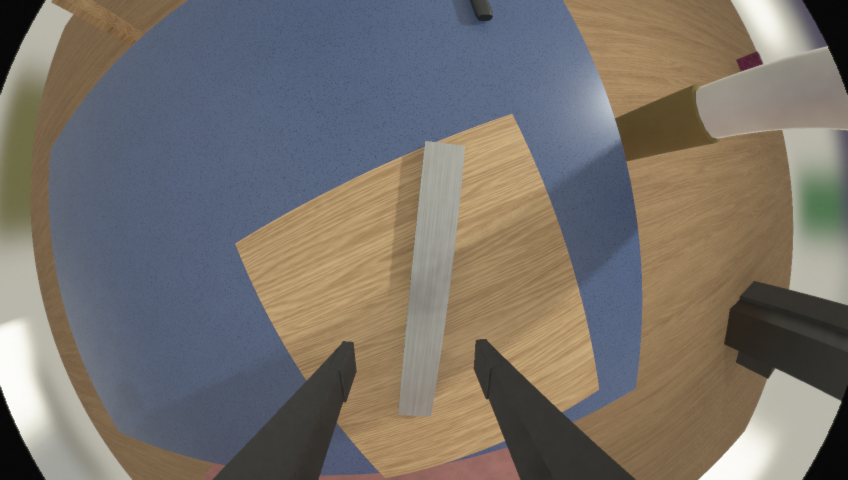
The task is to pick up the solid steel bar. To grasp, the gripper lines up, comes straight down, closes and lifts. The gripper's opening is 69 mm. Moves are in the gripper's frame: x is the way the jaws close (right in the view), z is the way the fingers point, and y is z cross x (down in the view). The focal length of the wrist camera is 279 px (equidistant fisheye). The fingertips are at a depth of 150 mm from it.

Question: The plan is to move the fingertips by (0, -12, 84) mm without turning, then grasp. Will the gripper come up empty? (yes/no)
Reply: no
